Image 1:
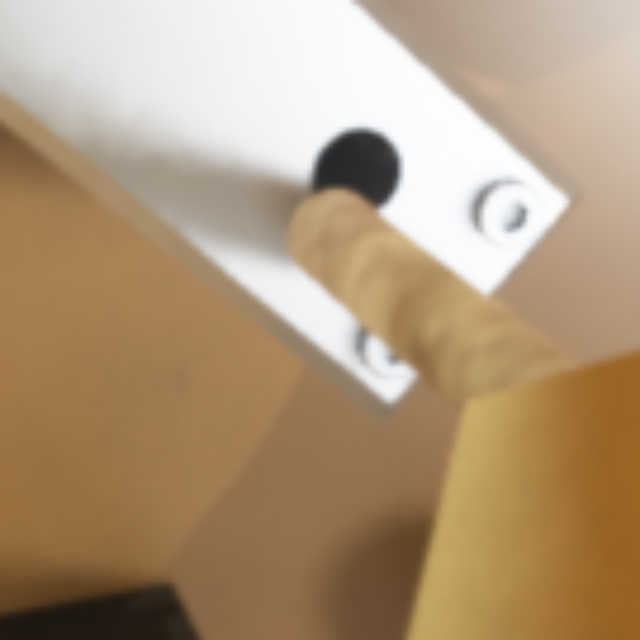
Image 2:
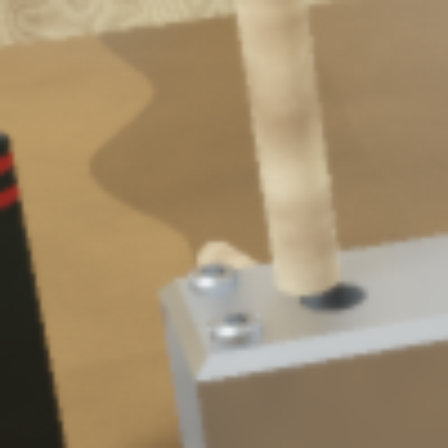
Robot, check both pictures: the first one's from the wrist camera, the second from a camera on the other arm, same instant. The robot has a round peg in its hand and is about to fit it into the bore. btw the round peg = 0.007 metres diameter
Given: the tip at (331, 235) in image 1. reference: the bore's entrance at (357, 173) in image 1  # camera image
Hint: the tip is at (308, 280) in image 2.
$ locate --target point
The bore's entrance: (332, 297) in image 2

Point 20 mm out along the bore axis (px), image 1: (452, 257)
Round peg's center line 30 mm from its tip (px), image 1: (501, 374)
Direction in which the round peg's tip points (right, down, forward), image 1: [-0.45, -0.25, 0.85]
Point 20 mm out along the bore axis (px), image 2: (313, 115)
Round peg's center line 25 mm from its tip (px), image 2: (278, 56)
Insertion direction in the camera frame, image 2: [0.05, 0.83, 0.56]
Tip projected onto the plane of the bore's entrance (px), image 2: (309, 282)
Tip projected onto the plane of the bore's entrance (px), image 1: (330, 233)
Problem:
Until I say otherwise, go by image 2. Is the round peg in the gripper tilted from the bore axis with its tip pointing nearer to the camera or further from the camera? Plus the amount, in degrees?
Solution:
Further, 3°
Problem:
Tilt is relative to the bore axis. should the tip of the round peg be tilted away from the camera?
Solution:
no
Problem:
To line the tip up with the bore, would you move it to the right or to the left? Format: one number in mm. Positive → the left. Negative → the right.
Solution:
-2.3
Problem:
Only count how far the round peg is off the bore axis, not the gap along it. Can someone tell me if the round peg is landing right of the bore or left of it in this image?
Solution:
It's landing left of it.
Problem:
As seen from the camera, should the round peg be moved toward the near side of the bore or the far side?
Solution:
near
